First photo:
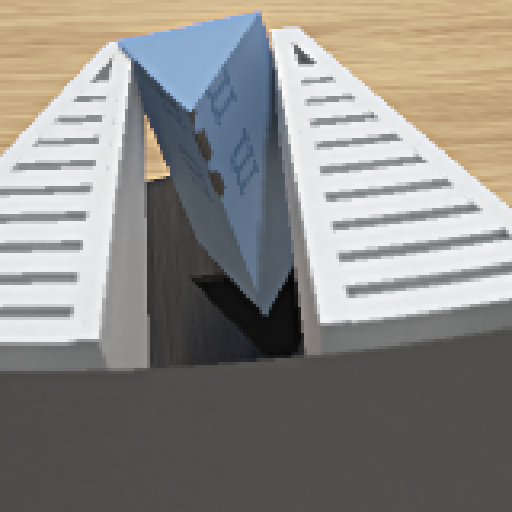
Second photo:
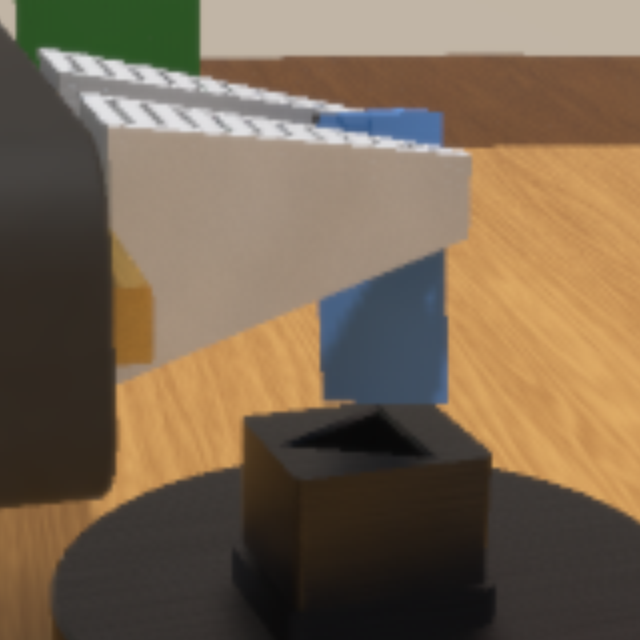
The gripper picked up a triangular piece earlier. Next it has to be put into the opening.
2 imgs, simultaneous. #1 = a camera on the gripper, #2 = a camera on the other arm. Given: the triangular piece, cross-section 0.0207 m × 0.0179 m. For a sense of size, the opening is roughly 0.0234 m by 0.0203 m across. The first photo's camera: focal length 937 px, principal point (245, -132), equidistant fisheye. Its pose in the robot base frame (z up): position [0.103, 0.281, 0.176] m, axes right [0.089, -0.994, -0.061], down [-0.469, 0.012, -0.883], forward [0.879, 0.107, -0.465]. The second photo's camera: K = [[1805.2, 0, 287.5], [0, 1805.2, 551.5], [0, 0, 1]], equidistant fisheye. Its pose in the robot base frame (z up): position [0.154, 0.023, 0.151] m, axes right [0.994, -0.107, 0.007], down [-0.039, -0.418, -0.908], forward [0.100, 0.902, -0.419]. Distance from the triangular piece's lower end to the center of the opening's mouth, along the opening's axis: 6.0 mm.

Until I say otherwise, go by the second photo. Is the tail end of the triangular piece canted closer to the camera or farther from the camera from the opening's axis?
Farther

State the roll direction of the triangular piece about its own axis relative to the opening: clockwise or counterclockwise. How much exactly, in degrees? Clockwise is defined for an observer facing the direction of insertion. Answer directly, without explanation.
4° clockwise

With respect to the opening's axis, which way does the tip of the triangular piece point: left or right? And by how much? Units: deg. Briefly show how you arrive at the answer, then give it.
Tip at (392, 396)
30 mm back along its center line: (387, 212)
If it were straight, that would be at (397, 216)
The difference has a component of 10.5 px left
At about 6.33 px/mm, that's 10.5 / 6.33 = 1.7 mm
Its tail end leans asin(1.7 / 30) = 3° that way, so its tip points right
=> 3° right

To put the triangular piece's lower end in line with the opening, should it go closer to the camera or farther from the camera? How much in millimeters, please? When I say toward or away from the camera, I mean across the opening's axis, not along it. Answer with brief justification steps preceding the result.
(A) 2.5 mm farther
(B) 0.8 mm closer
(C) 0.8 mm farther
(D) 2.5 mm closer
The second photo: tip at (392, 396), opening at (365, 435)
The first photo: tip at (260, 258), opening at (271, 301)
Let g be the gap along the axis, d the offset away from the second photo's camera, and s the offset to the right in the second photo
s ≈ 4.3 mm
In the second photo it looks 6.5 mm out along the axis: 0.93 g + 0.36 d = 6.5
In the first photo it looks -1.2 mm across the axis (right is positive): -0.96 d + 0.29 s = -1.2
Solving: g = 6.0 mm, d = 2.5 mm
=> D

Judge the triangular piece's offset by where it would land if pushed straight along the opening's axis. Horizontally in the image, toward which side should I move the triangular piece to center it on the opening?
The left.
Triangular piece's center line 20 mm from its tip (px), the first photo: (232, 180)
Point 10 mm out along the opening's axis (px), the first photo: (268, 265)
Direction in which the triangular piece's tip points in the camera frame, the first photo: [0.22, 0.86, 0.47]
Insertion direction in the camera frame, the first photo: [0.06, 0.88, 0.46]
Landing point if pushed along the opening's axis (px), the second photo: (391, 430)
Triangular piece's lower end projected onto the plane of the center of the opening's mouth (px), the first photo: (261, 279)

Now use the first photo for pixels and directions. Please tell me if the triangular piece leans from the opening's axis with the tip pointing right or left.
Right

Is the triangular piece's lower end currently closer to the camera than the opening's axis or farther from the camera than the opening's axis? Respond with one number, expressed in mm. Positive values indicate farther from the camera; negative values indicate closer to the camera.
4.9

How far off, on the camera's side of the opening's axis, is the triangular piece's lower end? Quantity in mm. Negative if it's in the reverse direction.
-4.9
